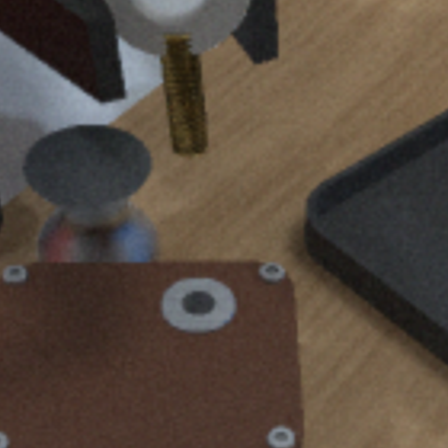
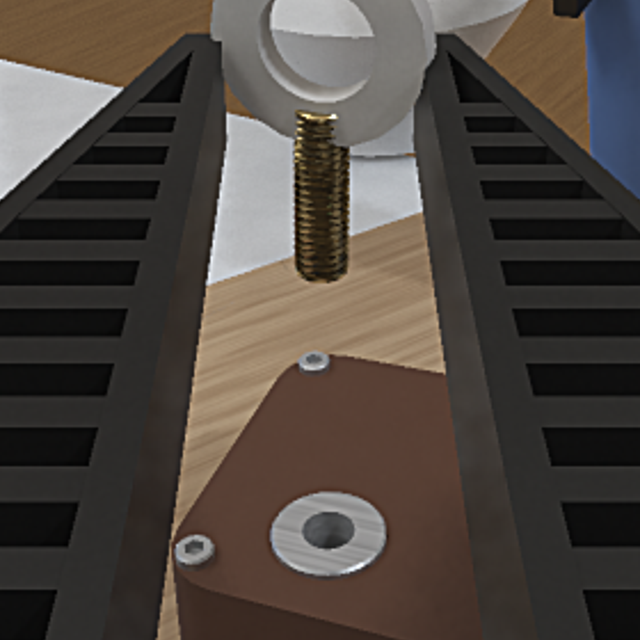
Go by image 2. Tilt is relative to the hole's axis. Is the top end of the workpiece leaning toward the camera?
Yes

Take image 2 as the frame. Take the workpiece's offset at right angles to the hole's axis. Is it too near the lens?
No

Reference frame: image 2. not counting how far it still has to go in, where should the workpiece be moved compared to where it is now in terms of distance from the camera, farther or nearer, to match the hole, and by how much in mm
nearer, 1.1 mm

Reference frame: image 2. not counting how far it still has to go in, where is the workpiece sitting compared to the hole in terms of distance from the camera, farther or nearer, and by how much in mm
farther, 1.1 mm

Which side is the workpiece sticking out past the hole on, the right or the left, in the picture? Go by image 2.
right

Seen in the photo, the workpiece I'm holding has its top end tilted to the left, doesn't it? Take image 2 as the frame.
No

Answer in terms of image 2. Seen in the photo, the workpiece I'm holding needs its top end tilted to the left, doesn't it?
Yes

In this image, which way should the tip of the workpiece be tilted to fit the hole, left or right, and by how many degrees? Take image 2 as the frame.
Right, 2 degrees
